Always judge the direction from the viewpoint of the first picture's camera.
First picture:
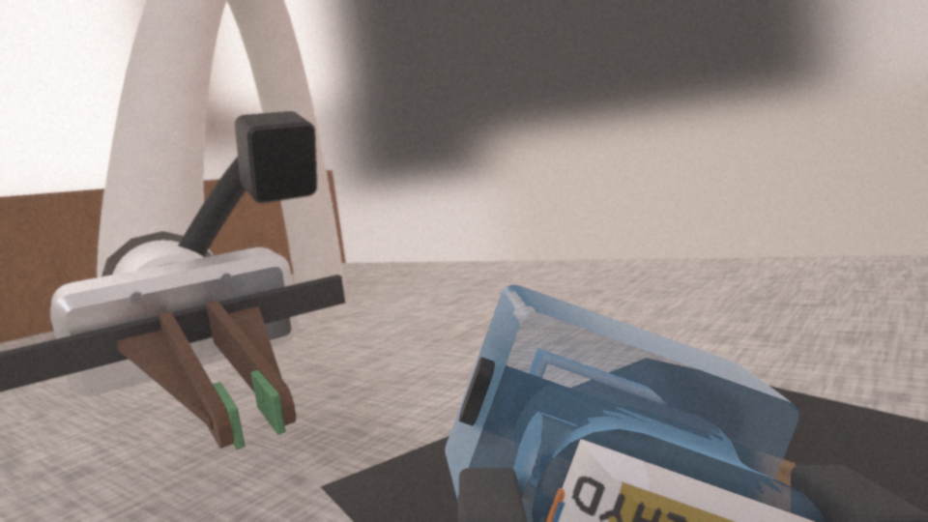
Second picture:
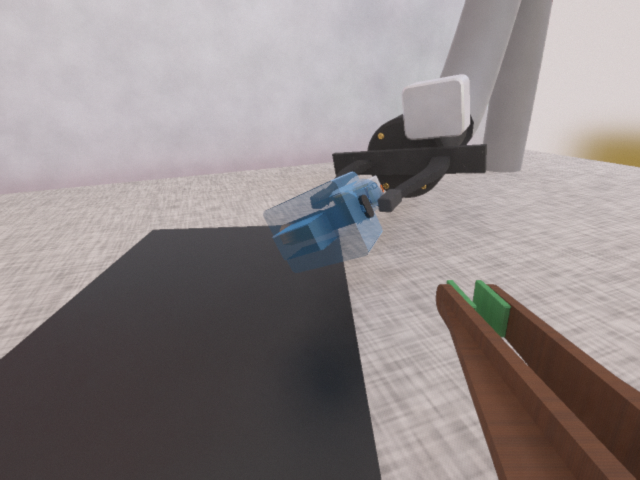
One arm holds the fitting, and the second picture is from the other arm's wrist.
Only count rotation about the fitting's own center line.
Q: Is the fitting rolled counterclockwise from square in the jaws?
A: no
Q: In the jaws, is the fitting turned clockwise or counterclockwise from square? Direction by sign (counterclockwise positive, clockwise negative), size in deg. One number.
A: -20
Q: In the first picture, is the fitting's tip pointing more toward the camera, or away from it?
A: away
